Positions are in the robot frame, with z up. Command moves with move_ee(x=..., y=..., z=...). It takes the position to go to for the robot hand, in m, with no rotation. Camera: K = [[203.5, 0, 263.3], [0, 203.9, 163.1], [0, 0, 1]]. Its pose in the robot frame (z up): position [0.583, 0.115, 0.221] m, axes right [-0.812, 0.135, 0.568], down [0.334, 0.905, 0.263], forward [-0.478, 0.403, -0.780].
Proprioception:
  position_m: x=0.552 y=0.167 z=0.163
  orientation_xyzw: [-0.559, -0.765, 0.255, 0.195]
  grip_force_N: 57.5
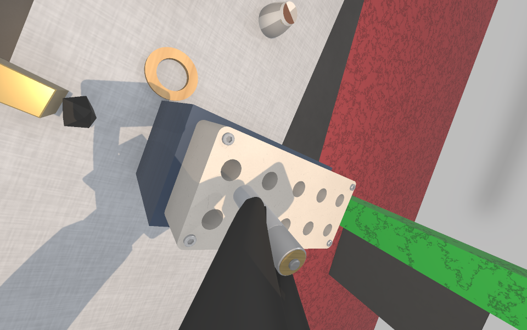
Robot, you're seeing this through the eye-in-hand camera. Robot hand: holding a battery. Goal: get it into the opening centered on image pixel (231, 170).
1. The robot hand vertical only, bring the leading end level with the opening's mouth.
move_ee(x=0.552, y=0.167, z=0.154)
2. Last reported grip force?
57.5 N
